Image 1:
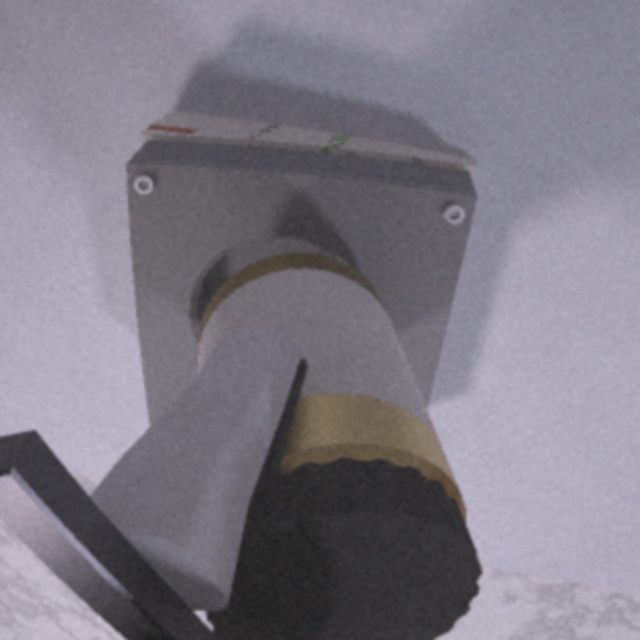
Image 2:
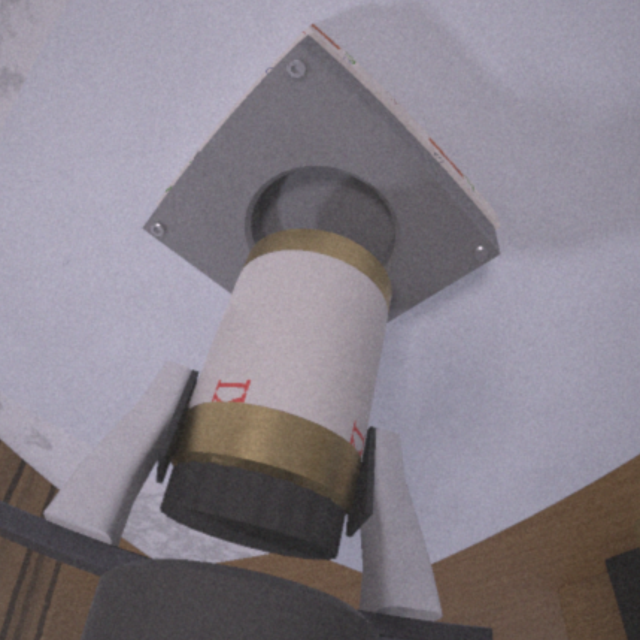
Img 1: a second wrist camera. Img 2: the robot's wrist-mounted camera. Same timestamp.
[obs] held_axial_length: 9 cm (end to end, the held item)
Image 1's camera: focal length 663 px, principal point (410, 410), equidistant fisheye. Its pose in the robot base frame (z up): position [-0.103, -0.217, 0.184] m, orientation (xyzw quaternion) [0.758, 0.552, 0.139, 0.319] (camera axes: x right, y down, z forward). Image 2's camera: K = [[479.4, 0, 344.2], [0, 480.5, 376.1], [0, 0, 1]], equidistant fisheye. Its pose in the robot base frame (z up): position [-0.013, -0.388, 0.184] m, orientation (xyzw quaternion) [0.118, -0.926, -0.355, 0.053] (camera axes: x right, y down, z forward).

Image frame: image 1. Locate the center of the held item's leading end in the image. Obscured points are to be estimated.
(293, 335)
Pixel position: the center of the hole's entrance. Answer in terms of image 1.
(283, 321)
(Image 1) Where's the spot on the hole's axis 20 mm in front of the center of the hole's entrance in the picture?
(275, 361)
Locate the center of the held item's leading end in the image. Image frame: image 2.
(318, 279)
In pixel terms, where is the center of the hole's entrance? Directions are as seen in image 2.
(321, 237)
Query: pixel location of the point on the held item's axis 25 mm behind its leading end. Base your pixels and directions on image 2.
(301, 337)
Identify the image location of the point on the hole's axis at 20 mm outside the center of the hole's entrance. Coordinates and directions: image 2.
(311, 269)
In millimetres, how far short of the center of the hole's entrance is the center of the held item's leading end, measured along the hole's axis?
15.6 mm
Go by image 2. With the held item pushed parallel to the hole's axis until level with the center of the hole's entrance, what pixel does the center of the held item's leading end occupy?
(325, 254)
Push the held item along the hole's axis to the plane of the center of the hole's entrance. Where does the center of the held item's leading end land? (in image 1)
(298, 305)
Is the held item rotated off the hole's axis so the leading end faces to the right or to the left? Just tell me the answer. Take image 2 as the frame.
right
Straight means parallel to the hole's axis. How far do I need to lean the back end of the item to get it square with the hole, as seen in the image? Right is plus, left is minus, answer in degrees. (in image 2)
2°
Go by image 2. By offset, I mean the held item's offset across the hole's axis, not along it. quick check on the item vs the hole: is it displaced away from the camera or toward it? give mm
away from the camera, 6.9 mm
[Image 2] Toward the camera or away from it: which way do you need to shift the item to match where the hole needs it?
Toward
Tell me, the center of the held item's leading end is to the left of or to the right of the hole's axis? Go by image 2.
right
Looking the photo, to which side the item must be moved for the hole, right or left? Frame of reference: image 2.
Left
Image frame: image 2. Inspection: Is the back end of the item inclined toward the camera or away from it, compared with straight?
The back end is inclined 11° away from the camera.
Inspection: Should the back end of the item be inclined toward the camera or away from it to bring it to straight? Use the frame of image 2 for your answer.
The back end should be inclined 11° toward the camera.
